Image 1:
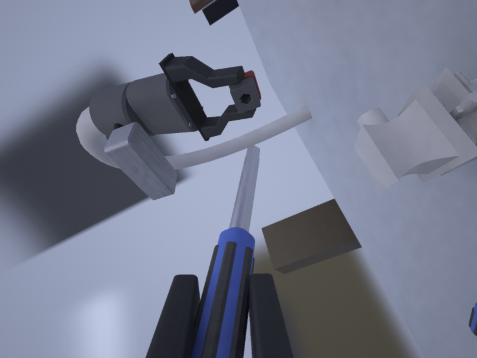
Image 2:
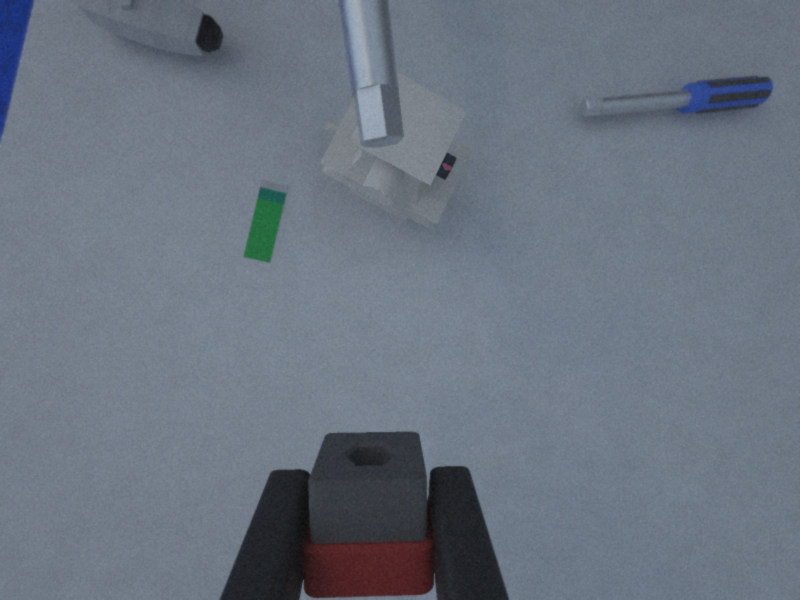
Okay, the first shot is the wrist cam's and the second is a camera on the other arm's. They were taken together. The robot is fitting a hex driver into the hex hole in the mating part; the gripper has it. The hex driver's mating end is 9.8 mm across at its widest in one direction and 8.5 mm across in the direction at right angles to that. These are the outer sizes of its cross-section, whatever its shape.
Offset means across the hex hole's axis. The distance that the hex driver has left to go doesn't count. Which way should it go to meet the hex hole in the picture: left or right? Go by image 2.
Left
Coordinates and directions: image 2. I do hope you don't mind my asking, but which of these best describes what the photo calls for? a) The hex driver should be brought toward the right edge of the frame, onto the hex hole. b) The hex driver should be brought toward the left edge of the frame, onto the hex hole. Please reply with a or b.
b
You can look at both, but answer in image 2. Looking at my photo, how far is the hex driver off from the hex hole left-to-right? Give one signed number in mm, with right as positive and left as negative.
+3 mm
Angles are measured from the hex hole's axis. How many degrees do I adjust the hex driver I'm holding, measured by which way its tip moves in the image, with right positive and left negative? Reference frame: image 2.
-8°
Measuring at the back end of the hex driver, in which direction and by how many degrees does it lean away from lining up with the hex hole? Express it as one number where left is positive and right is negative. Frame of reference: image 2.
+8°
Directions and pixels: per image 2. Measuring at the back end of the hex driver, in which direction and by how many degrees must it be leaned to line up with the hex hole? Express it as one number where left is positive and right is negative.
-8°
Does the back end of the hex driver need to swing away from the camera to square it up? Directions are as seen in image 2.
Yes
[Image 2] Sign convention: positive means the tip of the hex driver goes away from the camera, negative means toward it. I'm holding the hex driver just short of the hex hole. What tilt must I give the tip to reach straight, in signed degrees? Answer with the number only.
-8
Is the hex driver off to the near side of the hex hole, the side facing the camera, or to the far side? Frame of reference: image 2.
far
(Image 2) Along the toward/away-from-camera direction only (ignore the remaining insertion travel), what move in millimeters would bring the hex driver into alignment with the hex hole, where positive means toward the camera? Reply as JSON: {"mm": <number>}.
{"mm": 2}
